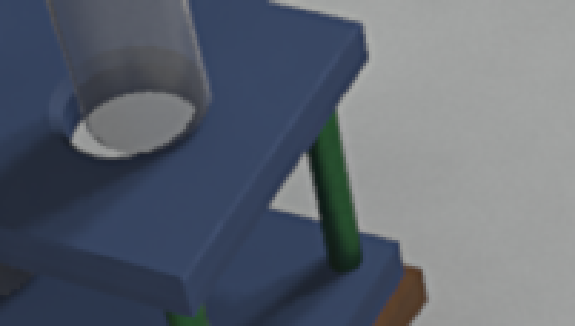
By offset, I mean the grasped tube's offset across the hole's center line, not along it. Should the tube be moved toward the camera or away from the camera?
away from the camera
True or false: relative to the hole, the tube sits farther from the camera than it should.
False
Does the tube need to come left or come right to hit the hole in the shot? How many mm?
Left, 2.3 mm
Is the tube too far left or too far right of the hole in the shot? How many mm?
Right, 2.3 mm
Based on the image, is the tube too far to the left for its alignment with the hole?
No
